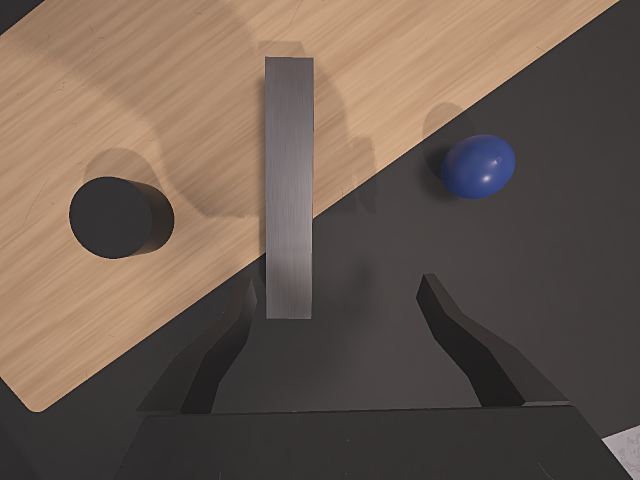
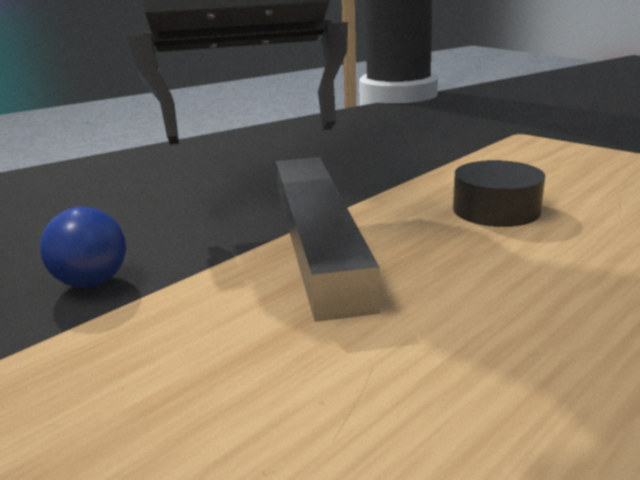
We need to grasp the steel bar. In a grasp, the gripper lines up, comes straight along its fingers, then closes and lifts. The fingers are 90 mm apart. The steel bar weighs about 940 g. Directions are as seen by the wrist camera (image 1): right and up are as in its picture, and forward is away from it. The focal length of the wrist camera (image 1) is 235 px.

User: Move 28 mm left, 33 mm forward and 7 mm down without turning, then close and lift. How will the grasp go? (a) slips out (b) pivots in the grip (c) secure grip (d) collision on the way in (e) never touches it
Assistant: b
